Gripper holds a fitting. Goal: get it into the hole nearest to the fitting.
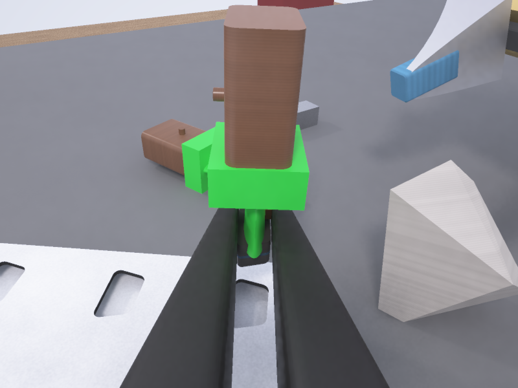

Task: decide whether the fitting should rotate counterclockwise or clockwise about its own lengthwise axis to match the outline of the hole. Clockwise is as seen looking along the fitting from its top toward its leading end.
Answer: Clockwise
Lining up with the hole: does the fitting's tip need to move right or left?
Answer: Left
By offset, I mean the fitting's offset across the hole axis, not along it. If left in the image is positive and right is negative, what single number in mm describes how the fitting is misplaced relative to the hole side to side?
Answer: -0.9 mm
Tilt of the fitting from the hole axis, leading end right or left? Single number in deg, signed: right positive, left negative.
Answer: -1
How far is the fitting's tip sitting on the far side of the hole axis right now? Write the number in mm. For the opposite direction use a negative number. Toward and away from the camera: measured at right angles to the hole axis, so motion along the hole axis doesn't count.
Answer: 5.3
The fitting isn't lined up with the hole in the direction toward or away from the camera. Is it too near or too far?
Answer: Too far
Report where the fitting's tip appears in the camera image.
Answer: [253, 247]
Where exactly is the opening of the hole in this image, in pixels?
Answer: [249, 302]
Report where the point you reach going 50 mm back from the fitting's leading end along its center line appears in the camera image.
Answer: [260, 97]
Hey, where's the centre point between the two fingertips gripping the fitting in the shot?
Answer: [254, 204]
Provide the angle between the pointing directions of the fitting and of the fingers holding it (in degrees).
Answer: 90°
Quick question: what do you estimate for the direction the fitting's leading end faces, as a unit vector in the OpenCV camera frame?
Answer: [-0.04, 0.82, 0.57]
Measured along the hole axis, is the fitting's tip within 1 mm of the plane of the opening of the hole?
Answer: No
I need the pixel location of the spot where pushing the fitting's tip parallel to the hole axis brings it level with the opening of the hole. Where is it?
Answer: [252, 291]
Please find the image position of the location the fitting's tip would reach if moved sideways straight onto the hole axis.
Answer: [250, 258]
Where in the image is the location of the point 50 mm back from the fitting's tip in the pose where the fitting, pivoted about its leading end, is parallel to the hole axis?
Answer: [256, 96]
